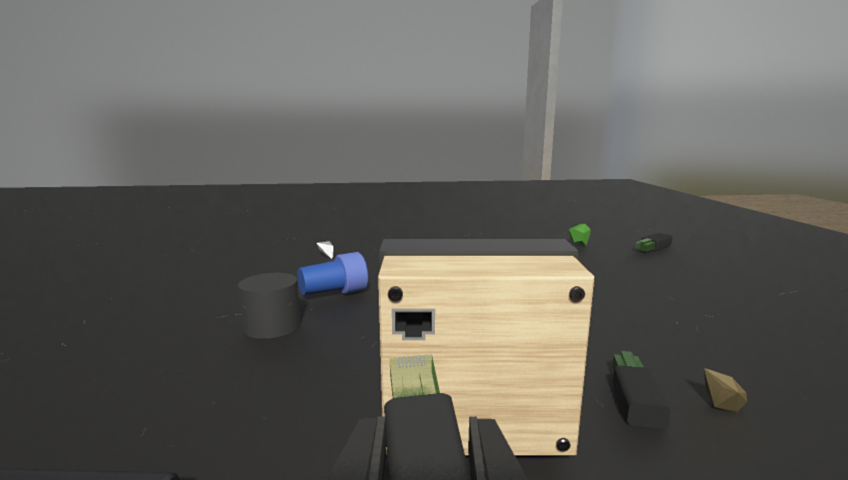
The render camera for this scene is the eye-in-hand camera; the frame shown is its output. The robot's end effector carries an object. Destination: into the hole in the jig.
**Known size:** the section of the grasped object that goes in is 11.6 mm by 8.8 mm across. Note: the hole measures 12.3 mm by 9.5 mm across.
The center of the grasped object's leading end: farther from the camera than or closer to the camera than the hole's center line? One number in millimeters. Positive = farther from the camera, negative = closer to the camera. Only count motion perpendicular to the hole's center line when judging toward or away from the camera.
0
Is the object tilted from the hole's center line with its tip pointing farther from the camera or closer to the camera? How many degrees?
18° closer
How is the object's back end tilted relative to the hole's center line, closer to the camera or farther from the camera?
Farther
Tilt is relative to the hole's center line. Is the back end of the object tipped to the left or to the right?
right
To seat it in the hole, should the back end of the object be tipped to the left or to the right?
left
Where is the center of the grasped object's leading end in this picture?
[410, 363]
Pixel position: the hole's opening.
[413, 321]
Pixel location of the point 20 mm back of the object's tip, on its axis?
[420, 426]
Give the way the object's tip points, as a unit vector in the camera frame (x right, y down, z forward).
[-0.15, -0.55, 0.82]
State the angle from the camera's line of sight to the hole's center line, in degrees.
25
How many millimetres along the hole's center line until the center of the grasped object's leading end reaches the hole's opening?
28 mm
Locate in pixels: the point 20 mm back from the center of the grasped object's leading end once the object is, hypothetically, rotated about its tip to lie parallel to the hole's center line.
[407, 407]
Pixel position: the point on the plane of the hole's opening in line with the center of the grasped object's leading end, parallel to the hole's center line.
[413, 321]
